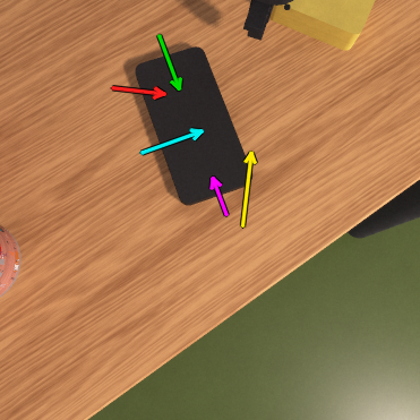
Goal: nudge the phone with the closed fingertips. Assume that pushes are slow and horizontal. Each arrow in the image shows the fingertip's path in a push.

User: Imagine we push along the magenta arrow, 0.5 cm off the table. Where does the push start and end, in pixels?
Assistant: From (226, 214) to (212, 178)

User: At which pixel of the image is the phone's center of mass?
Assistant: (192, 123)

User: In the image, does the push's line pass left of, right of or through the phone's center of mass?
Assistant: Through it

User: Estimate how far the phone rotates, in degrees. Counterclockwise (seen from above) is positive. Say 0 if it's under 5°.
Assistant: 0
